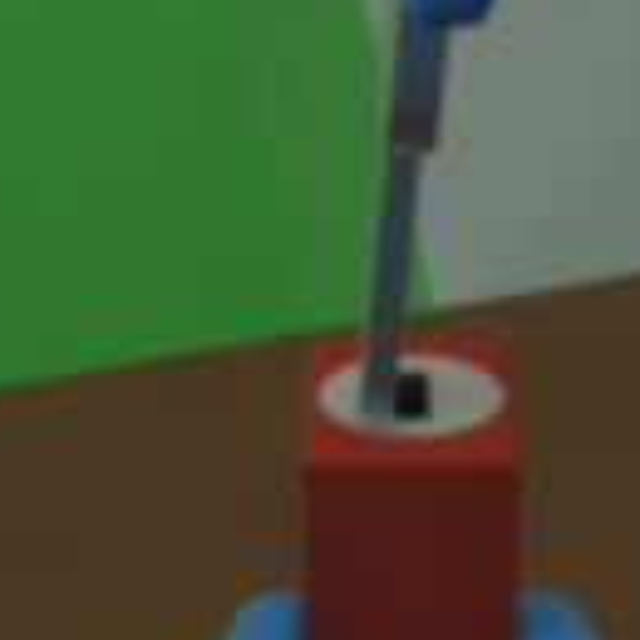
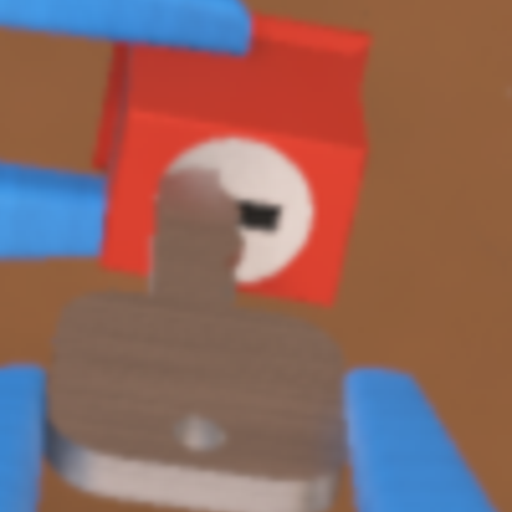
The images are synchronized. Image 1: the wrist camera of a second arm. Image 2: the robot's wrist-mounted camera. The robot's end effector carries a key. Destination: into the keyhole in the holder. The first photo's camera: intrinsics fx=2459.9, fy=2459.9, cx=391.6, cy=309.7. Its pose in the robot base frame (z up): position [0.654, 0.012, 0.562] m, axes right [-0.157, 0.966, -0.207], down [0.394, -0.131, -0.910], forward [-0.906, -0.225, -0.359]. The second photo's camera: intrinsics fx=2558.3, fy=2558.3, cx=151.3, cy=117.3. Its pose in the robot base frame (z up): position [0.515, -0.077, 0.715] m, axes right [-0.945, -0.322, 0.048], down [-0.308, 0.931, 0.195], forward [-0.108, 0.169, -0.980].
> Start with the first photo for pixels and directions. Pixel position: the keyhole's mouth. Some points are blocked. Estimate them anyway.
(411, 395)
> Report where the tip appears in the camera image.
(374, 406)
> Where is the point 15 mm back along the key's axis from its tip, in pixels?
(392, 227)
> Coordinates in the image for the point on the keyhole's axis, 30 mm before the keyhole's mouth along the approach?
(412, 31)
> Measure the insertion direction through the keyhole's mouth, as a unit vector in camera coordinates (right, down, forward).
[0.00, 0.92, 0.40]
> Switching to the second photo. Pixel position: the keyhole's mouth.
(232, 211)
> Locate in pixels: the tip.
(204, 180)
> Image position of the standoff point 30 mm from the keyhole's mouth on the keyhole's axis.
(235, 366)
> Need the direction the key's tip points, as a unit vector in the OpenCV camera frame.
[0.03, -0.47, 0.88]
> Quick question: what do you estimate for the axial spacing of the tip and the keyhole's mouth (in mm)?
0.6
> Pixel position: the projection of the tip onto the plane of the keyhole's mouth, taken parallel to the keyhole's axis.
(204, 177)
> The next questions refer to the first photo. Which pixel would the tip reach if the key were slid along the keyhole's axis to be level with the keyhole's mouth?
(374, 412)
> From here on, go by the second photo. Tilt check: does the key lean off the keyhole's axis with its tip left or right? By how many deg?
1° right
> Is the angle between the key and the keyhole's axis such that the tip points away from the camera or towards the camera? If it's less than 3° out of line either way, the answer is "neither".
Towards
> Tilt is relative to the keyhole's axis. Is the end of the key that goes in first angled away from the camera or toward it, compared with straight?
toward
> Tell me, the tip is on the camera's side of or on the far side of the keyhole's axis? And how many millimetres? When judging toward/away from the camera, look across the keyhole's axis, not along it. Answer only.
3.5 mm to the camera's side
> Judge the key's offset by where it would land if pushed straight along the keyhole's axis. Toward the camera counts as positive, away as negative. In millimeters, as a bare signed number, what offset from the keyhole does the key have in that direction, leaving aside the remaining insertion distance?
3.5
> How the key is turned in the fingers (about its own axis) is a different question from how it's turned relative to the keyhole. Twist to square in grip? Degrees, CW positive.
-8°
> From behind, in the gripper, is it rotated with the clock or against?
with
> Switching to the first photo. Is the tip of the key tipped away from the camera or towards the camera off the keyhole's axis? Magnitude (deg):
0°
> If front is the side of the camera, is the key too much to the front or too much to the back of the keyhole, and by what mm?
Too much to the front, 3.2 mm.
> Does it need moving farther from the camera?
Yes.
